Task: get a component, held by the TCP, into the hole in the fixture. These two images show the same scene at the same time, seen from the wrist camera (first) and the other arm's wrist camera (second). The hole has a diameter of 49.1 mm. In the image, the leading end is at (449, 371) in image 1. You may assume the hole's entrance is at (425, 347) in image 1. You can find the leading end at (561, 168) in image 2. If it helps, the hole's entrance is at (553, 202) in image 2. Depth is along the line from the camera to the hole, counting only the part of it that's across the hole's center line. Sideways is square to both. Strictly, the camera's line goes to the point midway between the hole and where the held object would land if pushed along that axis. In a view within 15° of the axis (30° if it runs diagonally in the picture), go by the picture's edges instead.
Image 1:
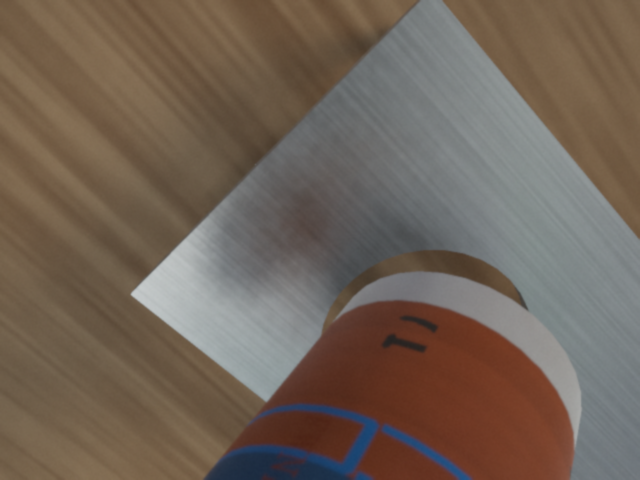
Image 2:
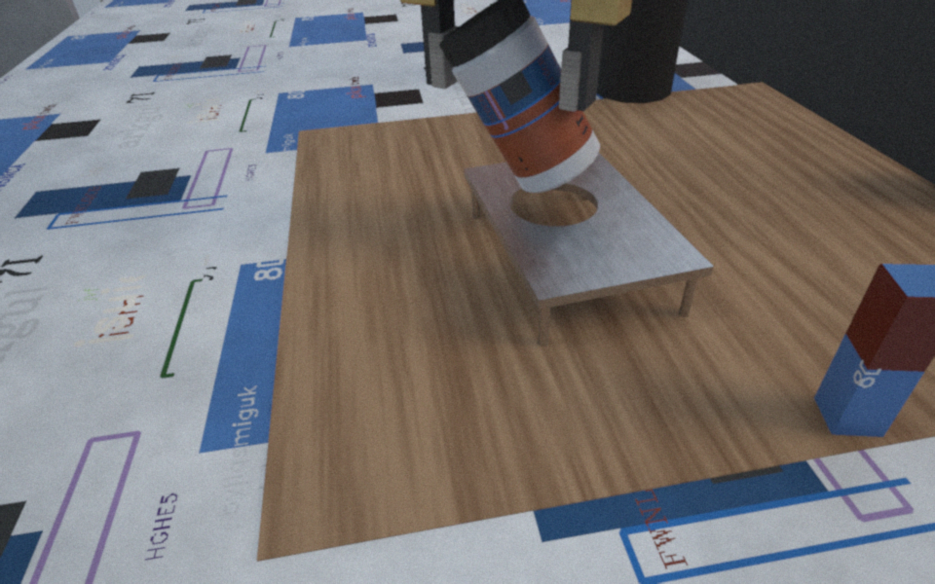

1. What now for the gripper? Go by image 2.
Swing the component's rear end 31° to the right and 3° toward the viewer, pivoting on its leading end. Move the component 3.0 mm to the left and 5.7 mm toward the viewer. Then slide it straight in.

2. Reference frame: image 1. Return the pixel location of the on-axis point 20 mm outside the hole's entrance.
(444, 403)

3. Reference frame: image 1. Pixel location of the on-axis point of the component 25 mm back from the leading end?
(402, 471)

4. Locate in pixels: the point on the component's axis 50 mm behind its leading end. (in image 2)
(516, 88)

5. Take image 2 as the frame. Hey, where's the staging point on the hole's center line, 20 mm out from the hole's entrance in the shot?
(555, 170)

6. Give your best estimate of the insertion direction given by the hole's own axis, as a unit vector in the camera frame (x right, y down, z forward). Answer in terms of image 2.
[0.04, 0.78, 0.62]

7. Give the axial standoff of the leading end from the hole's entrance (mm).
18.4 mm

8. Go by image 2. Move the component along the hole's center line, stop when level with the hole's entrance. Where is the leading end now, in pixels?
(559, 198)

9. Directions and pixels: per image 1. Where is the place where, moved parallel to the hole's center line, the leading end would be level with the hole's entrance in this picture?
(430, 323)
